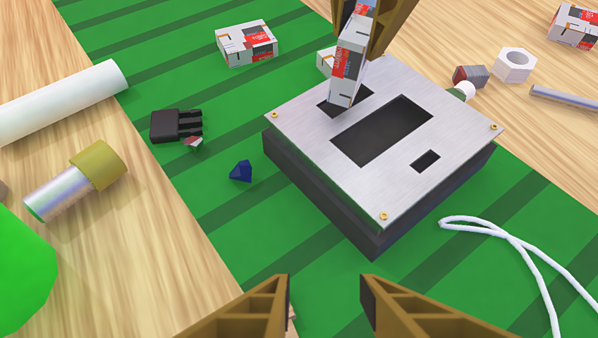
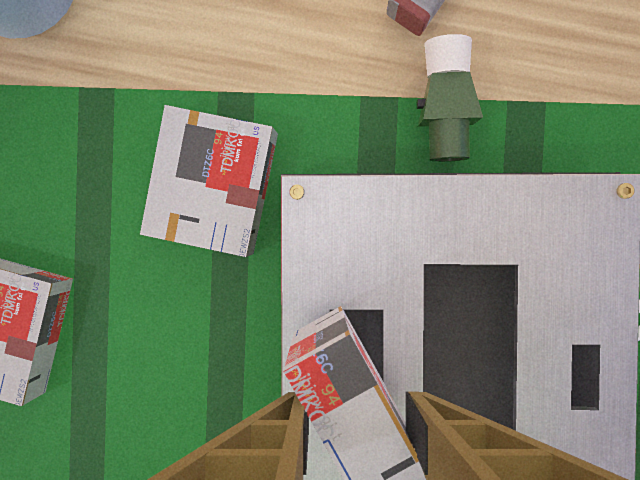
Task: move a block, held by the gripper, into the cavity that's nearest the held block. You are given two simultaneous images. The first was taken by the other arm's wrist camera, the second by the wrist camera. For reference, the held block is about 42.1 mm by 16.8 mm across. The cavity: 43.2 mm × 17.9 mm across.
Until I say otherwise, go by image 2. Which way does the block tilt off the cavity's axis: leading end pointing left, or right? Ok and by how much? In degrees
left, 3 deg
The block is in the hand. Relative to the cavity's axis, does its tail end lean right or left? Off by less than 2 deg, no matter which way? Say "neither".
right
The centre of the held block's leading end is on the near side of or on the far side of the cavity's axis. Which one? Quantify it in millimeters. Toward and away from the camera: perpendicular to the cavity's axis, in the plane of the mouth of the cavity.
near side, 1.8 mm
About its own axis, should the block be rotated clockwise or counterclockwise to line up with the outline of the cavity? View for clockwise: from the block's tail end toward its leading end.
clockwise
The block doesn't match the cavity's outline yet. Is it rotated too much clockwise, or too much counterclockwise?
It's rotated too much counterclockwise.
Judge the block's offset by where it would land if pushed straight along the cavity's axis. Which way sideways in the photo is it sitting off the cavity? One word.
left
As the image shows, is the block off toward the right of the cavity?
No
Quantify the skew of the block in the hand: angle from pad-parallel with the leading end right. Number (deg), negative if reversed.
0
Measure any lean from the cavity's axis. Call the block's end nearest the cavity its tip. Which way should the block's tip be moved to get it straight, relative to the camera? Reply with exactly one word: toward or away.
toward
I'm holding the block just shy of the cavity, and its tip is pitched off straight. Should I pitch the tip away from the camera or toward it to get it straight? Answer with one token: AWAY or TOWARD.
TOWARD
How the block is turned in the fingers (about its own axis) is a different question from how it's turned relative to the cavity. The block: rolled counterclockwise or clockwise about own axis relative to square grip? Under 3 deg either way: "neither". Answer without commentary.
counterclockwise
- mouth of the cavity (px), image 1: [345, 99]
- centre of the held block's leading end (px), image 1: [347, 86]
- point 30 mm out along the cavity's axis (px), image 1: [350, 65]
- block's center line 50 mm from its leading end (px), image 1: [361, 24]
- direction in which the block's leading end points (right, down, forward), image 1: [-0.07, 0.58, 0.81]
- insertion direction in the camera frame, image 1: [-0.01, 0.59, 0.81]
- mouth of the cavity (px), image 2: [356, 374]
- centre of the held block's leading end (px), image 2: [350, 377]
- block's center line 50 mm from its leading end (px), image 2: [363, 435]
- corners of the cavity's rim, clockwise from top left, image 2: [329, 309], [383, 309], [383, 438], [329, 437]
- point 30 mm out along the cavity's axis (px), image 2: [358, 405]
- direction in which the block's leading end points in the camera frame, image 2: [0.00, 0.00, 1.00]
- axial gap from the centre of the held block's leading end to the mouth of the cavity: 9.8 mm
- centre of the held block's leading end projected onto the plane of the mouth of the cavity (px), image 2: [350, 368]
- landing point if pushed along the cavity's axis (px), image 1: [345, 96]
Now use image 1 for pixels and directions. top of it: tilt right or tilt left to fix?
left
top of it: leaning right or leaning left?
right
